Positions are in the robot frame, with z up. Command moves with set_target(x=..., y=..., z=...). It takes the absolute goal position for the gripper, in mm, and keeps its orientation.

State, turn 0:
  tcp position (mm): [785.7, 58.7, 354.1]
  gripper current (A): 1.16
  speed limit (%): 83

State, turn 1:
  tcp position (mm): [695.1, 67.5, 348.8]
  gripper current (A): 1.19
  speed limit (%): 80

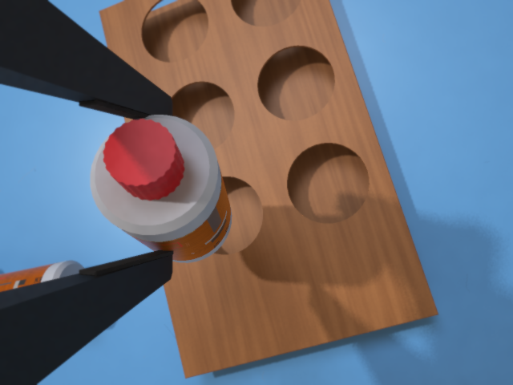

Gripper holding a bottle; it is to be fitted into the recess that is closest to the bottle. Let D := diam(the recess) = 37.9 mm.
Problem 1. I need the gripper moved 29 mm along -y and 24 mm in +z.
set_target(x=695.1, y=38.5, z=372.8)

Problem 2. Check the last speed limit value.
80%

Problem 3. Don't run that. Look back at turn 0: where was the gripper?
[785.7, 58.7, 354.1]

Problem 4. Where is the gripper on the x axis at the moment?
695.1 mm
